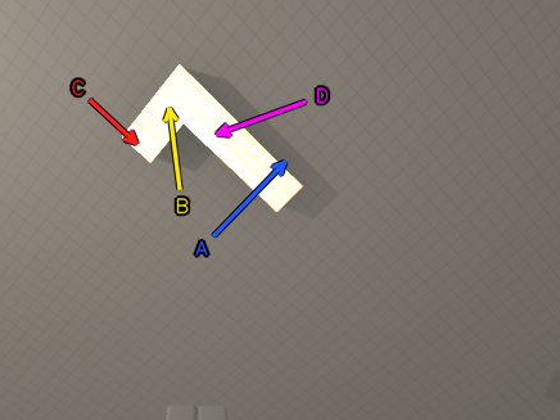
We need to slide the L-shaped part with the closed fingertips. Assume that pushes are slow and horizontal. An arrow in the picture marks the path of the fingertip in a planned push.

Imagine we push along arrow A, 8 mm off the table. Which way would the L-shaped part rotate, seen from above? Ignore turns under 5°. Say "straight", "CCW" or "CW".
CCW
